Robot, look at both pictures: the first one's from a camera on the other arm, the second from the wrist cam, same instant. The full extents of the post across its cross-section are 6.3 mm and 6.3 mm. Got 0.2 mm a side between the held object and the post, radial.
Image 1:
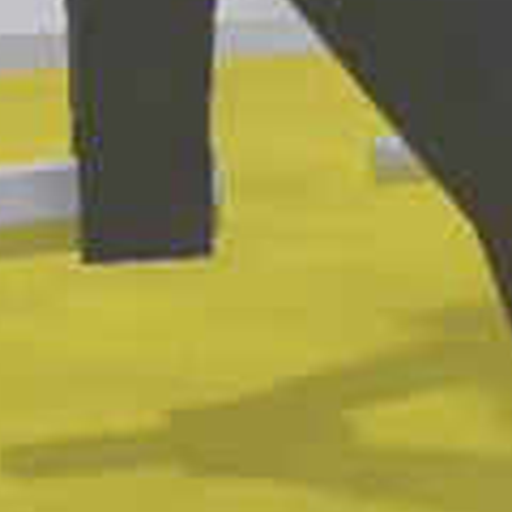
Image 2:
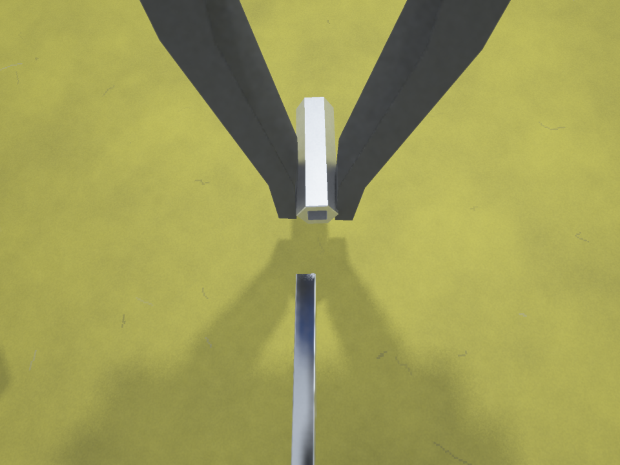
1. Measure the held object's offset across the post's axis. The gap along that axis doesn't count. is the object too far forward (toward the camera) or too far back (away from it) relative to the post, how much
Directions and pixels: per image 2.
too far back, 3.2 mm

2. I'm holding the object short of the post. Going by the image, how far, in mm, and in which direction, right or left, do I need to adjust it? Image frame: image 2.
3.4 mm, left

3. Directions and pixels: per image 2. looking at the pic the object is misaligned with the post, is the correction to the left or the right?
to the left

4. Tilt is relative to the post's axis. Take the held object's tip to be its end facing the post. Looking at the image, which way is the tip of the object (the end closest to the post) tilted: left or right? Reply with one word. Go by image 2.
right
